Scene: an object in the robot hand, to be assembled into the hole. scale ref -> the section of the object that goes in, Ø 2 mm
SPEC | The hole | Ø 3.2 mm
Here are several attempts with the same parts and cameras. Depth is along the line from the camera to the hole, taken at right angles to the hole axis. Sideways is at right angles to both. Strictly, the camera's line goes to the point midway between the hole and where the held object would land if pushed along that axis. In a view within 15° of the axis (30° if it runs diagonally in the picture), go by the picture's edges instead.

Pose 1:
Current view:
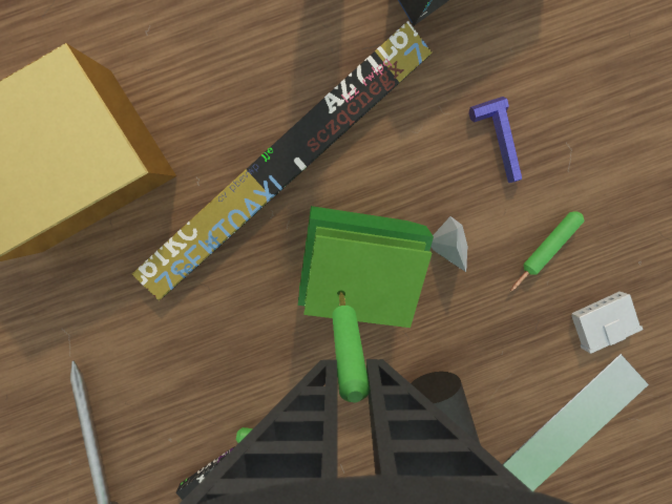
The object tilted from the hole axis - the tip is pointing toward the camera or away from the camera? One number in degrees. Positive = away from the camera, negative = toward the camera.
-2.1

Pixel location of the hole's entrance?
[341, 294]

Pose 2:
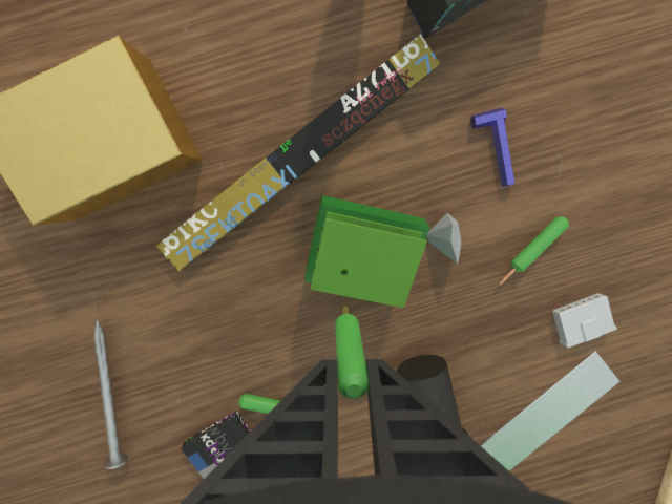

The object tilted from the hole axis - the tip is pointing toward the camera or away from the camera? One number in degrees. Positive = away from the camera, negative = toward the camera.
6.8

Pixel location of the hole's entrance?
[344, 272]

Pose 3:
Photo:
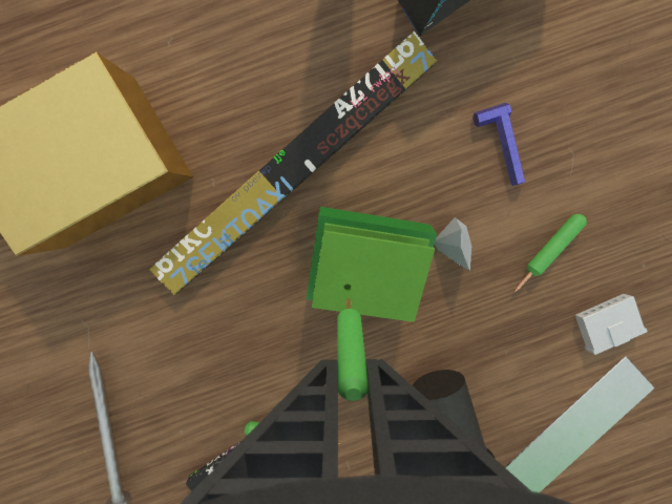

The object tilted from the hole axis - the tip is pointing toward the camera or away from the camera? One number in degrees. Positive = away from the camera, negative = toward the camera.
0.0

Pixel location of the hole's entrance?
[347, 287]

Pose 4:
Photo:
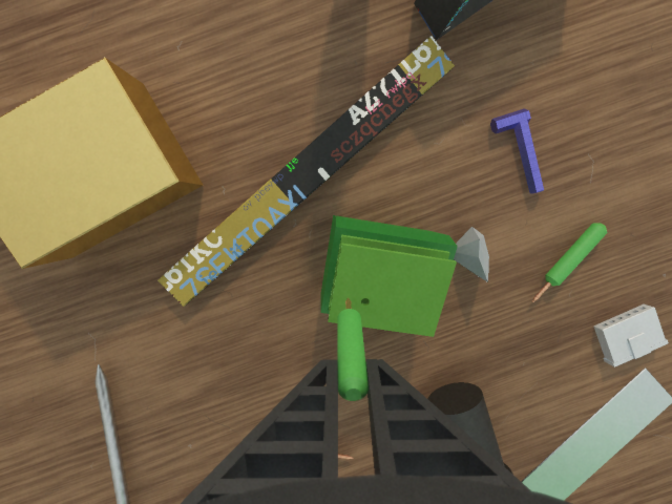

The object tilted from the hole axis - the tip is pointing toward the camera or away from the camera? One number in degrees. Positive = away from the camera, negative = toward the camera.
0.0

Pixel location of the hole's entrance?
[365, 301]

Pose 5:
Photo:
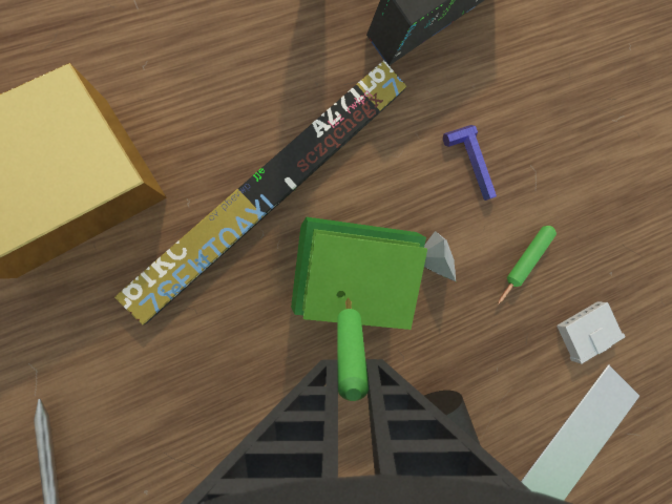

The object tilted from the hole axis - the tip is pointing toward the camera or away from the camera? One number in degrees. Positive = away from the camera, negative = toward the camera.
-6.1

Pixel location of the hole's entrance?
[341, 294]

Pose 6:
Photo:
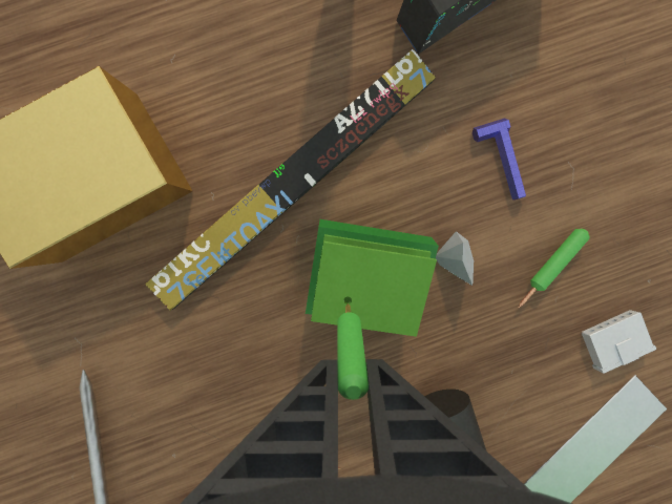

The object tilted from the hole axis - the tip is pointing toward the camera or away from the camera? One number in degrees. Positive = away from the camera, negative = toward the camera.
0.0

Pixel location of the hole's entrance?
[347, 300]

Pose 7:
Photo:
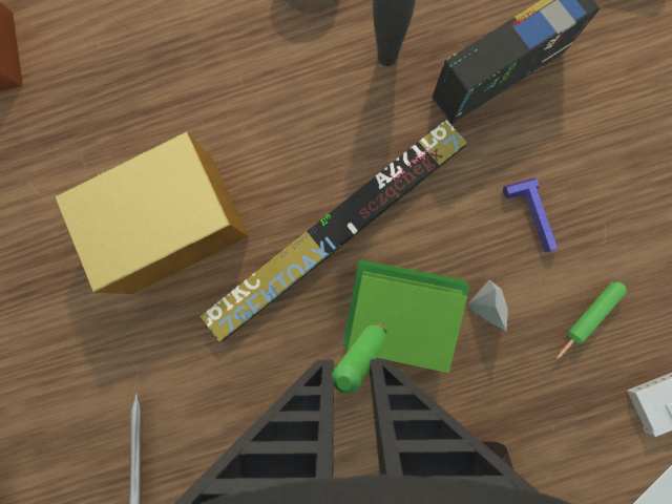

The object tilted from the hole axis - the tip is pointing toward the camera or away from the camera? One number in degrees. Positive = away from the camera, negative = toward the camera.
0.4

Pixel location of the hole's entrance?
[382, 332]

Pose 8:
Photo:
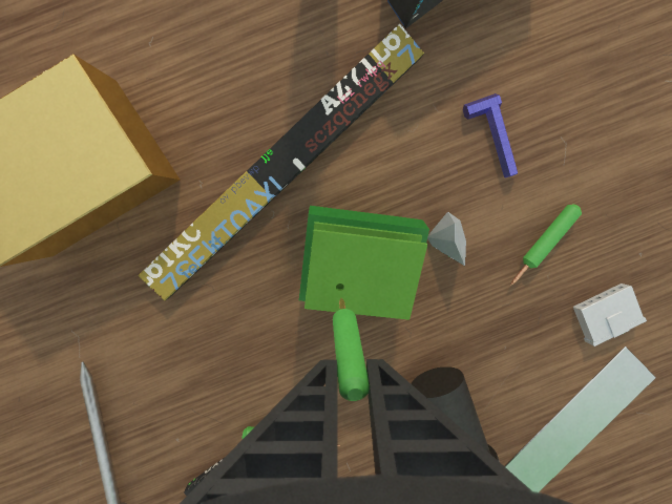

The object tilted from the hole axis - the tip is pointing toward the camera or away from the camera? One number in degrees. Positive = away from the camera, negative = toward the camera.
-0.1

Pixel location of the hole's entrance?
[340, 287]
